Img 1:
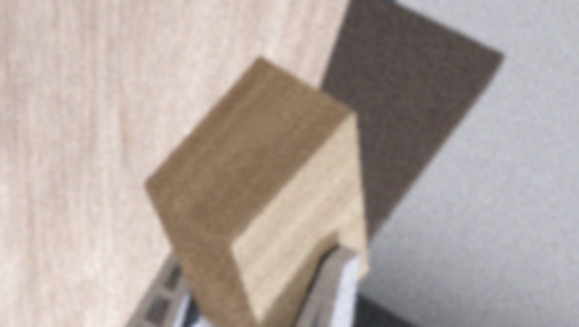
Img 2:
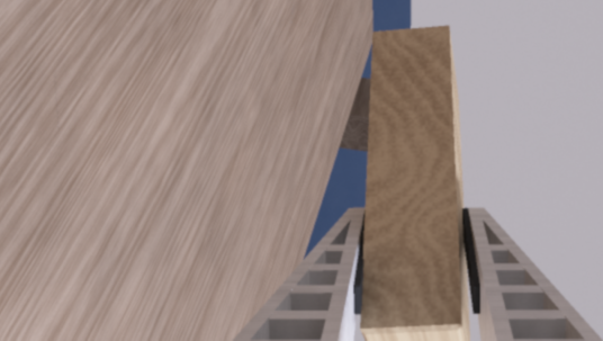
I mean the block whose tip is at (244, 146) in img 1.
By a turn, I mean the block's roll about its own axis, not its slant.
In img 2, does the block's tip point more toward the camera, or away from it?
away
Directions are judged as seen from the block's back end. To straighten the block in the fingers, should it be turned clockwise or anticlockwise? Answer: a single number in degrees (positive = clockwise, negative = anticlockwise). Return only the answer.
7
